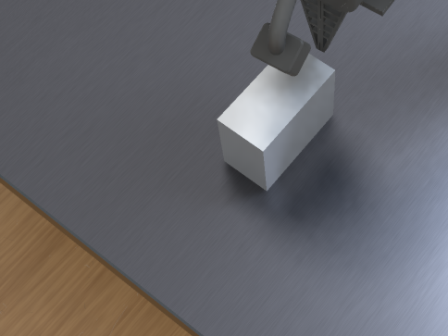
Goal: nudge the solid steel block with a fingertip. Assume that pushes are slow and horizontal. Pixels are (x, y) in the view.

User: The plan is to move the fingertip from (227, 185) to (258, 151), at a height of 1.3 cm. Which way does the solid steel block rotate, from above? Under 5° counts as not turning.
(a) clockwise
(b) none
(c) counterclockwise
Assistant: b
